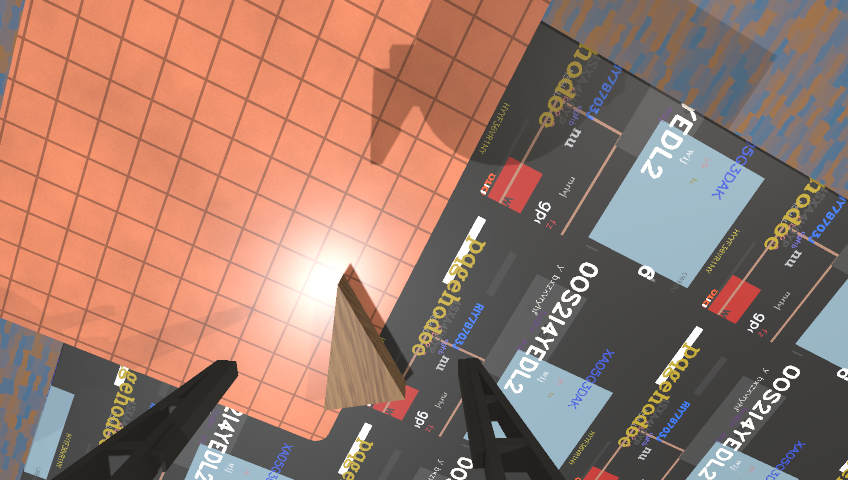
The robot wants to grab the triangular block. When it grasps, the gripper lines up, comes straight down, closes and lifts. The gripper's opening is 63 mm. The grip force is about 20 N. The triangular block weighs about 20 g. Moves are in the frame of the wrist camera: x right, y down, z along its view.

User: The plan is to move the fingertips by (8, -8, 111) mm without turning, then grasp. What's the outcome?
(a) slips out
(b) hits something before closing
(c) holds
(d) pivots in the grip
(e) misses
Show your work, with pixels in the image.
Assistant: Open fingertips: (343, 291) and (456, 290)
Their height above the table: 11 mm
Way in: a finger hits the triangular block at (338, 298).
Answer: b
